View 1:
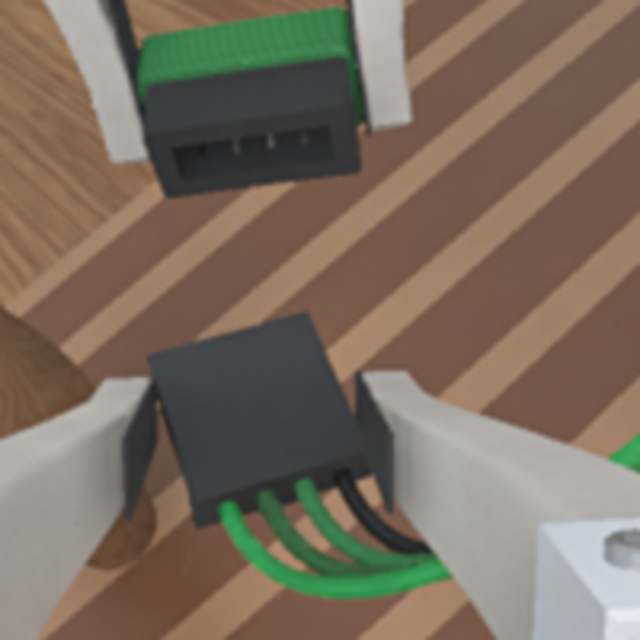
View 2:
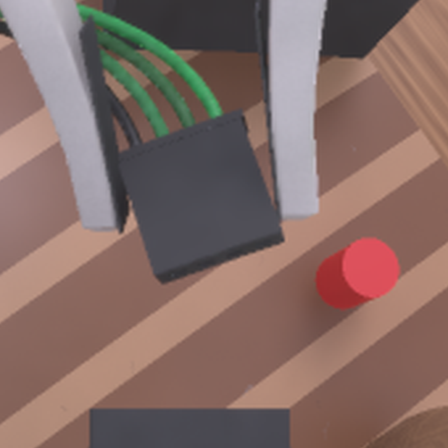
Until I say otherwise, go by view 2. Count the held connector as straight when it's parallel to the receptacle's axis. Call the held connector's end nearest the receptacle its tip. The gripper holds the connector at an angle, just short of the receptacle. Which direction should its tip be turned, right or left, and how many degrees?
Left, 17 degrees
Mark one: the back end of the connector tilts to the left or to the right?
left
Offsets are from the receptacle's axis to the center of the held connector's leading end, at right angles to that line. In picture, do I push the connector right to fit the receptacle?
No
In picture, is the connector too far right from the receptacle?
Yes
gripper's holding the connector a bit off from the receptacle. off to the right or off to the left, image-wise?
to the right
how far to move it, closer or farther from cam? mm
closer, 9 mm
